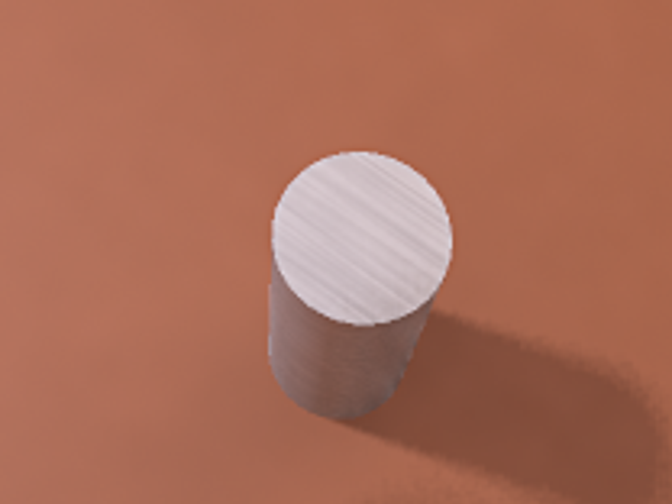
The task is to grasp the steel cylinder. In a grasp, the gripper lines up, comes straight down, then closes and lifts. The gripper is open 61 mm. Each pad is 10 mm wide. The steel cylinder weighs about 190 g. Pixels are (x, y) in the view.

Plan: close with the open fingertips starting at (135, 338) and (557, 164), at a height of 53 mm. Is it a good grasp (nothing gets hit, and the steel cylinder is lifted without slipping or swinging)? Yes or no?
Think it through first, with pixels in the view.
Way in: clear.
The fingers overlap it by 5 mm from their tips.
Width at the pads: 22 mm
Once gripped, the pads press on it head-on.
Weight: about 190 g
Center of mass: (348, 299), 1 mm horizontally from the middle of where it's gripped
The pads can hold that.
Answer: Yes
